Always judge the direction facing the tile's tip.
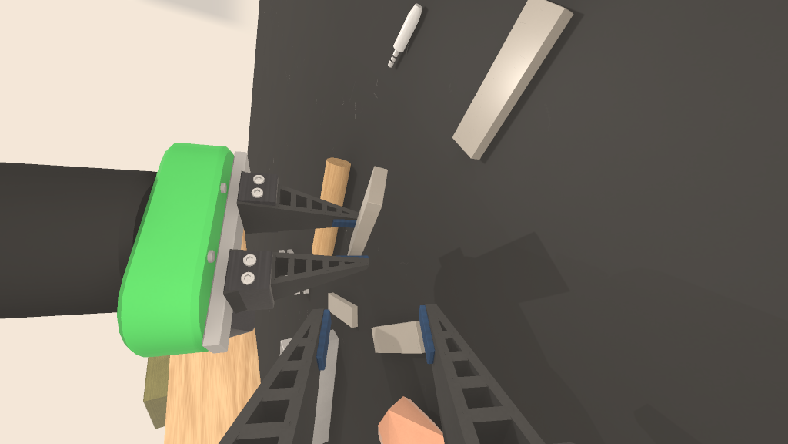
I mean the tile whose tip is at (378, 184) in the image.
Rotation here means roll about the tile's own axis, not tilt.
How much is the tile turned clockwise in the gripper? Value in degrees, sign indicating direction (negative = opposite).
14

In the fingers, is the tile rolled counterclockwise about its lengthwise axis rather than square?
No
